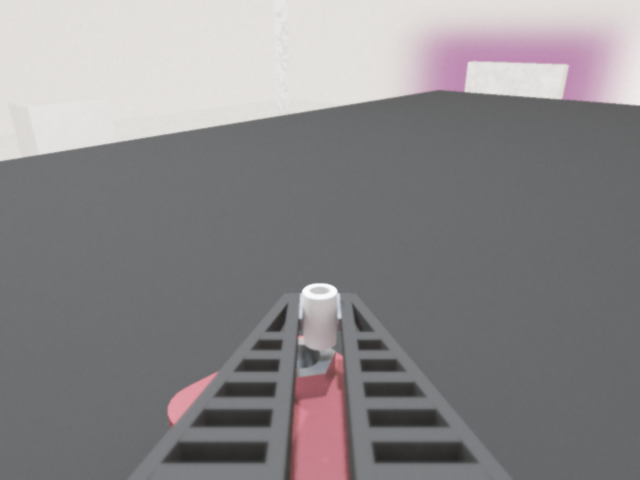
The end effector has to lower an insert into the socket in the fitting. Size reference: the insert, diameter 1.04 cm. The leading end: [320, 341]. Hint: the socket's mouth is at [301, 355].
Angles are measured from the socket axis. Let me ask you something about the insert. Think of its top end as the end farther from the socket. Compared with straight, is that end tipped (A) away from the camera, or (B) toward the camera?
A
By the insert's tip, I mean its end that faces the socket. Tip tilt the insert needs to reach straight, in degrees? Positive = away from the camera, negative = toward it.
+5°
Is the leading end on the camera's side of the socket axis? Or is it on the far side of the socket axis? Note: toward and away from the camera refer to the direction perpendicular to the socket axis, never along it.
far side
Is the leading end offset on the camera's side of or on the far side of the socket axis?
far side
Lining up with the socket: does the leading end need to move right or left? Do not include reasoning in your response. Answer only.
left
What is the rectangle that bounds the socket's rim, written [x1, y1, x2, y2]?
[282, 344, 320, 368]
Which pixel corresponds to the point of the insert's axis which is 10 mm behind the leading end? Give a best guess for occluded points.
[320, 312]
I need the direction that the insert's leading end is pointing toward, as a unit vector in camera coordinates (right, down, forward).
[0.00, 0.95, 0.32]
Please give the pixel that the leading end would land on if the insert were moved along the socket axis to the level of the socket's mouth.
[320, 351]
